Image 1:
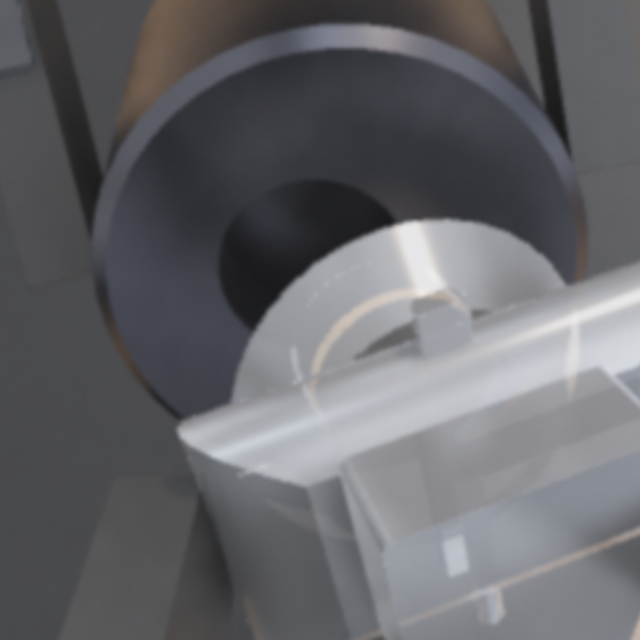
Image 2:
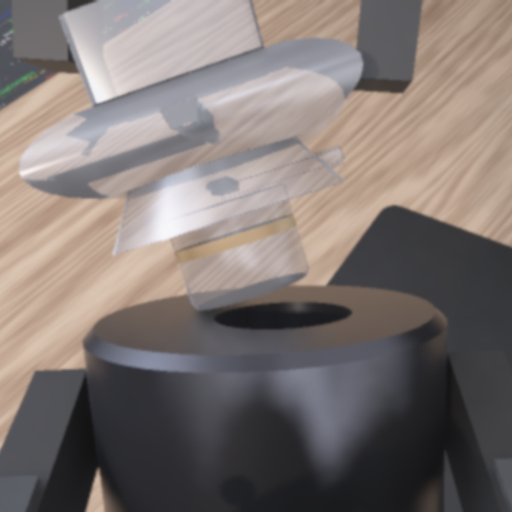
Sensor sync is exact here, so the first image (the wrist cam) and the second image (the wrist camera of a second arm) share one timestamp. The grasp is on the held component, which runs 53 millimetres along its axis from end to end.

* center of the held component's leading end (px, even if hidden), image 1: (375, 337)
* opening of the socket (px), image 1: (314, 269)
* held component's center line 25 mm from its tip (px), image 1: (443, 438)
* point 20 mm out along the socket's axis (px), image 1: (321, 350)
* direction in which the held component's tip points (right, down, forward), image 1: [-0.34, -0.57, 0.75]
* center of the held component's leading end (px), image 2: (251, 290)
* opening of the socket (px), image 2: (282, 314)
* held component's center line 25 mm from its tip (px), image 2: (211, 164)
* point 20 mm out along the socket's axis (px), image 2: (277, 201)
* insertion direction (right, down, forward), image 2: [0.06, 0.96, 0.26]
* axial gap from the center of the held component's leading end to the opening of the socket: 2.9 mm
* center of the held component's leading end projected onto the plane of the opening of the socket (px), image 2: (252, 305)
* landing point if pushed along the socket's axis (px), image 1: (373, 326)

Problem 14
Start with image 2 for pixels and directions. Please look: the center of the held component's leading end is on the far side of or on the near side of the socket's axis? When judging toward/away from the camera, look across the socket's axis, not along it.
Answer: far side

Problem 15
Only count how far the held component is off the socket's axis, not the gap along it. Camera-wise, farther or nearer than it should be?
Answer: Farther

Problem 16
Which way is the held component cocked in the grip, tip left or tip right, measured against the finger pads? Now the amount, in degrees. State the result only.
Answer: right, 21°

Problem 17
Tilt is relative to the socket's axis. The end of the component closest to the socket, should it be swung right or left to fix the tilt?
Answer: It should be swung left.

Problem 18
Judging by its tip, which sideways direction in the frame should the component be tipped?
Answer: Left

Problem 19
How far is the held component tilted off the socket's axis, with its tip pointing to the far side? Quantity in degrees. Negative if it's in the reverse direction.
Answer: -2

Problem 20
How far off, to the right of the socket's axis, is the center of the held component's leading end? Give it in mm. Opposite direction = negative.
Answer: -5.6

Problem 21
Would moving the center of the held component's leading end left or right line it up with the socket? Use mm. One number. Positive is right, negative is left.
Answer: +5.6
